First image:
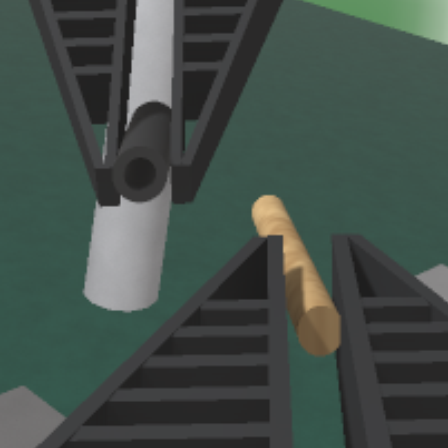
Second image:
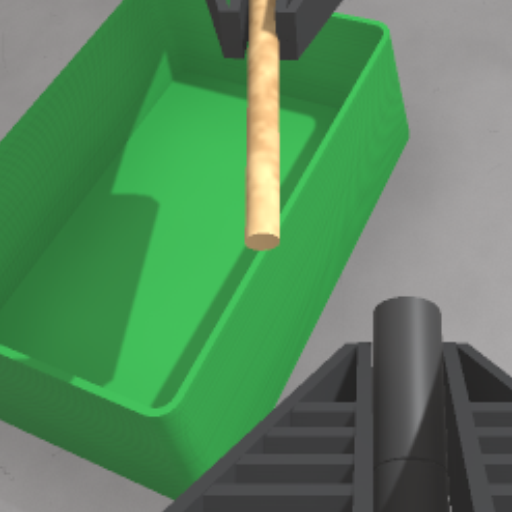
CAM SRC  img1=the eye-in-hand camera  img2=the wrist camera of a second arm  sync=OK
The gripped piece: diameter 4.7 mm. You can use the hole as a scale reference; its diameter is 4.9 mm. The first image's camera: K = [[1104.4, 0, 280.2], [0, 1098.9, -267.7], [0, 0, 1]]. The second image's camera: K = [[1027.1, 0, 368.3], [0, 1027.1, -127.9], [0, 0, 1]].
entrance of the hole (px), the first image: (140, 174)
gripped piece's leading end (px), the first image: (268, 212)
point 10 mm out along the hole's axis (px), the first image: (133, 196)
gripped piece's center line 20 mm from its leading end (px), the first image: (286, 253)
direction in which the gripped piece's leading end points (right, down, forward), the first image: [-0.12, 0.17, 0.98]
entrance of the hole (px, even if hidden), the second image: (407, 314)
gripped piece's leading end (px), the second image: (262, 241)
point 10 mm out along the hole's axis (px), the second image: (405, 240)
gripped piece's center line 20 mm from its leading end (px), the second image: (263, 113)
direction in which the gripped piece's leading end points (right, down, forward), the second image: [0.07, 0.68, -0.73]
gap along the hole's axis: 11 mm
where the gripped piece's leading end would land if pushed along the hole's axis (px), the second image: (254, 322)
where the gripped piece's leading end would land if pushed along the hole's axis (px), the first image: (266, 187)

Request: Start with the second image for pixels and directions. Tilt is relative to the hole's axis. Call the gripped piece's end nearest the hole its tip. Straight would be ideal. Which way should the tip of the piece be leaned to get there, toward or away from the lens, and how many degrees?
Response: Toward the lens, 4.4°

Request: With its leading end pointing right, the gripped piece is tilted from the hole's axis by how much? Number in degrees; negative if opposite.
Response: 5.1

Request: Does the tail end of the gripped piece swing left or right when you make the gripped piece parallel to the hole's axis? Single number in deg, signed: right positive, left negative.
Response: 5.1

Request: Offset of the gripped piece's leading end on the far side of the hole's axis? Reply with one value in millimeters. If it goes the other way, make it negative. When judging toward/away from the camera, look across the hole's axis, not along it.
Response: 3

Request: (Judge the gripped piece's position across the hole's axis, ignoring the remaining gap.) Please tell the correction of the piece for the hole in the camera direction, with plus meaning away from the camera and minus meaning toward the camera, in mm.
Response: -3 mm

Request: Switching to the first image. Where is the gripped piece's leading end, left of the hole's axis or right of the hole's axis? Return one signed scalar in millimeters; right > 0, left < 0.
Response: 19

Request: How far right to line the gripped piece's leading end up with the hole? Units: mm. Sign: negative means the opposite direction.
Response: -19
